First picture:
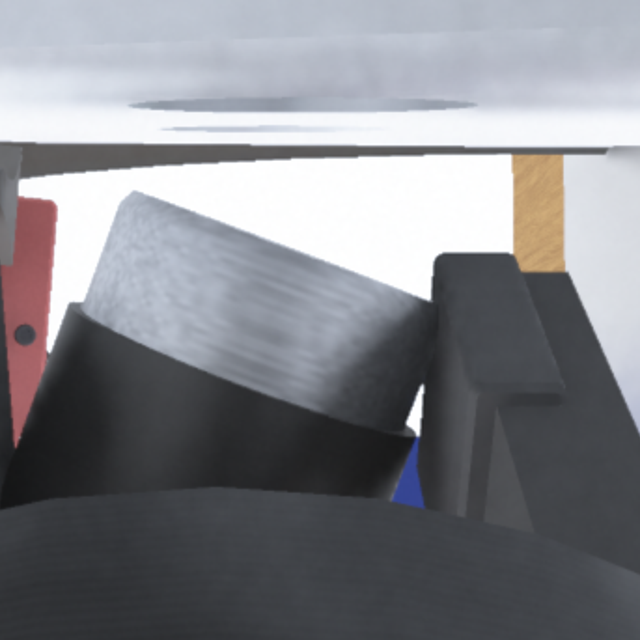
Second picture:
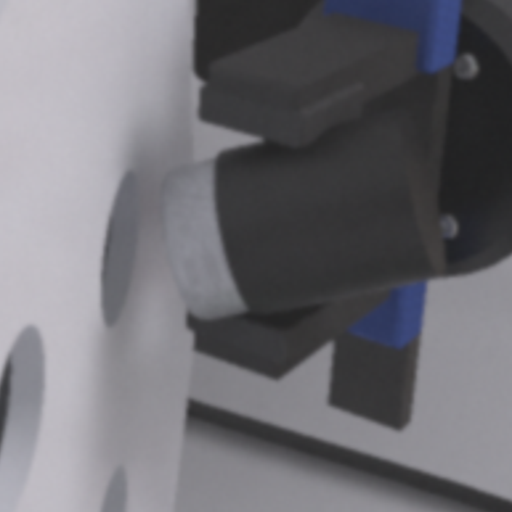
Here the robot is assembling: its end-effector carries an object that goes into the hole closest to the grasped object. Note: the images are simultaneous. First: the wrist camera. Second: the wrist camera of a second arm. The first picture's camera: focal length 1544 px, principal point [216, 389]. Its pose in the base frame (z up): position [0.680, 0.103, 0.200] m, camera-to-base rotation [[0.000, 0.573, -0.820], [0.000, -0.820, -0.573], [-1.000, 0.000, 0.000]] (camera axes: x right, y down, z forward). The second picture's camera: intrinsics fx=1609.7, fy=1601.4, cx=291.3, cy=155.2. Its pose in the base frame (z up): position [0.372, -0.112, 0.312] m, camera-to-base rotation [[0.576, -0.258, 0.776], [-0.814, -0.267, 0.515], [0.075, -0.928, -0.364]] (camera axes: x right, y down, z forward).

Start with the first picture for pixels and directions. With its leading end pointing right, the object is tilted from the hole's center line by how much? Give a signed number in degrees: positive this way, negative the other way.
20.4
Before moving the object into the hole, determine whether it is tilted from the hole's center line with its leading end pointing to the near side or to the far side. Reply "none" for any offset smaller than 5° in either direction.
none
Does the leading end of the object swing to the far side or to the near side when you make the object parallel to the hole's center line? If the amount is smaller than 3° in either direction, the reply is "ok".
ok
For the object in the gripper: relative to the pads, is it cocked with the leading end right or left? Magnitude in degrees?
right, 20.5°
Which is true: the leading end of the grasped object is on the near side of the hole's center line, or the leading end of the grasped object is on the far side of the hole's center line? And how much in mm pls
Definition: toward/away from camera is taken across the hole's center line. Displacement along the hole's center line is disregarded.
near side, 2.8 mm
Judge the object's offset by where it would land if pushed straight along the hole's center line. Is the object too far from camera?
No
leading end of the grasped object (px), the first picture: [288, 247]
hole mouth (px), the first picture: [302, 106]
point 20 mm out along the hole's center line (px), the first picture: [300, 356]
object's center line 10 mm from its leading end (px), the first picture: [243, 365]
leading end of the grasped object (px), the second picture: [186, 244]
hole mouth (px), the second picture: [120, 248]
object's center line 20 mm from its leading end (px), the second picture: [296, 220]
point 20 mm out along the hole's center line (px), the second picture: [234, 263]
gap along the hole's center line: 11.0 mm
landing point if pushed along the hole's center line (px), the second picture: [124, 236]
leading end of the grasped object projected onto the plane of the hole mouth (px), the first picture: [289, 104]
